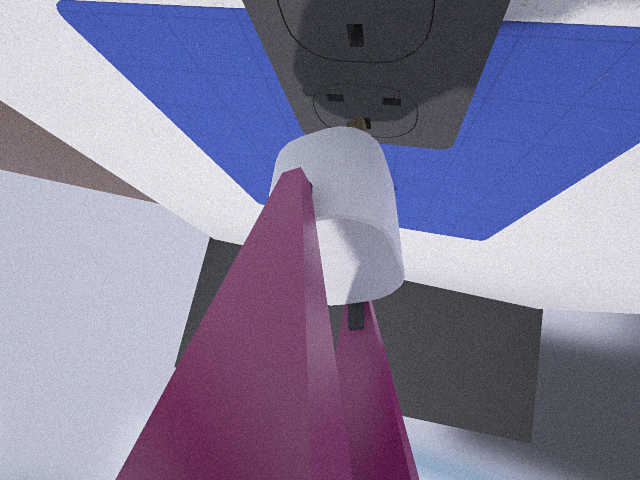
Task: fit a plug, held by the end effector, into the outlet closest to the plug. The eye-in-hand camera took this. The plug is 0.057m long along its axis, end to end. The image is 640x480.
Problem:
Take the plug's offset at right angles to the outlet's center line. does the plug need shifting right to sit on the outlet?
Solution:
yes
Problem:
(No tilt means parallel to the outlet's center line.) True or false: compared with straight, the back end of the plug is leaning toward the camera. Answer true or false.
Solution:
true
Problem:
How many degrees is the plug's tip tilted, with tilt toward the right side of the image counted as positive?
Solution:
-7°
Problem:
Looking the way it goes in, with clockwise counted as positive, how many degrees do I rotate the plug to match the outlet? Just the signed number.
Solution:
+15
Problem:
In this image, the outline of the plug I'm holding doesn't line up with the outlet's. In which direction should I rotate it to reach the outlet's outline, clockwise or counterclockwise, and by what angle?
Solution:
Clockwise, 15°.
